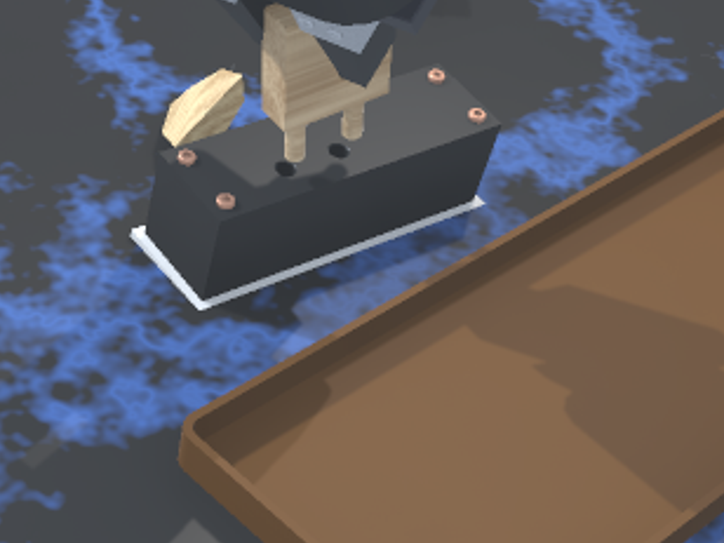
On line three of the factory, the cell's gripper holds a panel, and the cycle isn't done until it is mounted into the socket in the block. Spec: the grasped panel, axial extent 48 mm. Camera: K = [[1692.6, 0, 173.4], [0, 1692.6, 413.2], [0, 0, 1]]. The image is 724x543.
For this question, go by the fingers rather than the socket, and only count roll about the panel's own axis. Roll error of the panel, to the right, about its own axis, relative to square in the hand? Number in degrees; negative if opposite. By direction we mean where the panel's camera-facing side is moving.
-23
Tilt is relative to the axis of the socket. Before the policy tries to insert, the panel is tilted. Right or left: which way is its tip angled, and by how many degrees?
Right, 10 degrees
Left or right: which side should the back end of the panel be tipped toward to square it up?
Right
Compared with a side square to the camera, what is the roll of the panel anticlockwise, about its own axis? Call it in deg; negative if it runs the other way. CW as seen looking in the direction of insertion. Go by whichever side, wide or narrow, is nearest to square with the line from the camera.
34
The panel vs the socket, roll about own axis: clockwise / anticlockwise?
clockwise
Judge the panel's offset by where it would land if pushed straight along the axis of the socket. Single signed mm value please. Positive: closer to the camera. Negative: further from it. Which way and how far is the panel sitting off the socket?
1.7
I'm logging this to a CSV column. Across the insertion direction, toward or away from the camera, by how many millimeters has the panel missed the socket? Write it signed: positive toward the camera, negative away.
1.7
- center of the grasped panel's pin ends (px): (323, 146)
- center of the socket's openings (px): (312, 159)
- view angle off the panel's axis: 52°
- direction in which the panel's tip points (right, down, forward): [0.03, 0.68, 0.73]
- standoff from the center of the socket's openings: 6.9 mm
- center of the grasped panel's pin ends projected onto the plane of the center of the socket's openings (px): (318, 165)
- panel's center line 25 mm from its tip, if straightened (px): (343, 74)
